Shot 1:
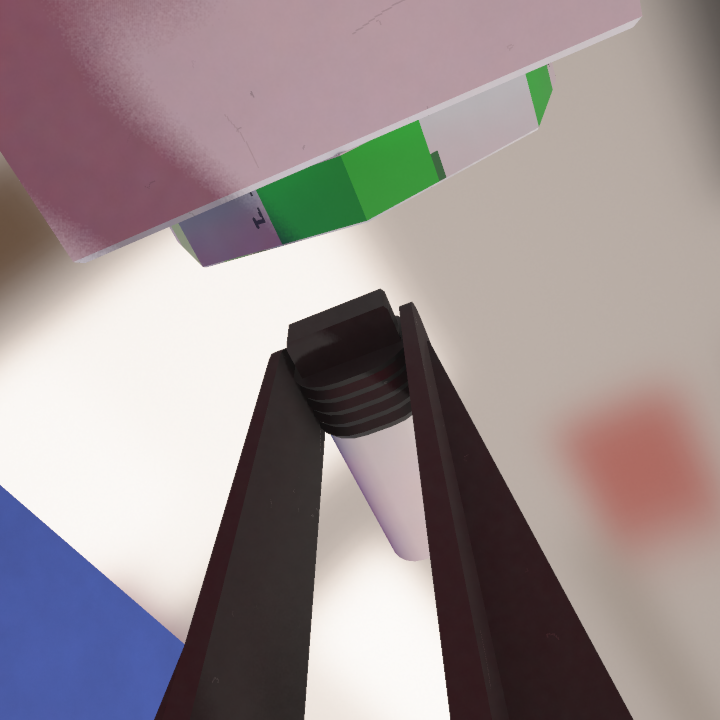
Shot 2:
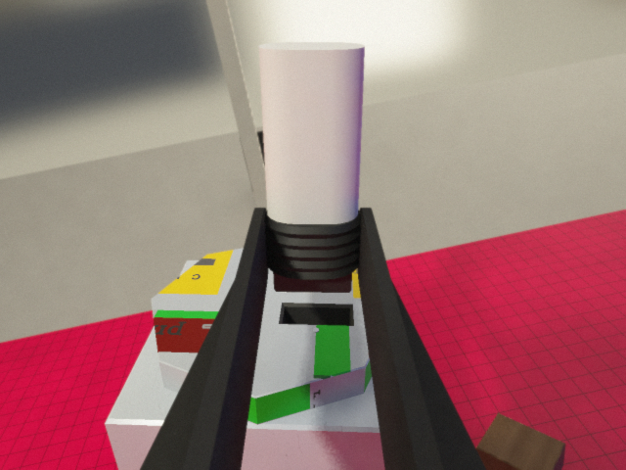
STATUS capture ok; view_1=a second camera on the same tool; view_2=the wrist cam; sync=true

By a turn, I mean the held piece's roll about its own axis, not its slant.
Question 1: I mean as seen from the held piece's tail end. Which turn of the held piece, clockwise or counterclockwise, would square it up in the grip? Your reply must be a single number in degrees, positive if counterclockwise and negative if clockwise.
2
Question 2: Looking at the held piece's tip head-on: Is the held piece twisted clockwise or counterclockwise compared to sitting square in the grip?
Counterclockwise
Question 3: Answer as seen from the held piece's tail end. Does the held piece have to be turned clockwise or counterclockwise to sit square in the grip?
Counterclockwise
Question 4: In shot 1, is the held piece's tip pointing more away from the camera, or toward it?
Toward
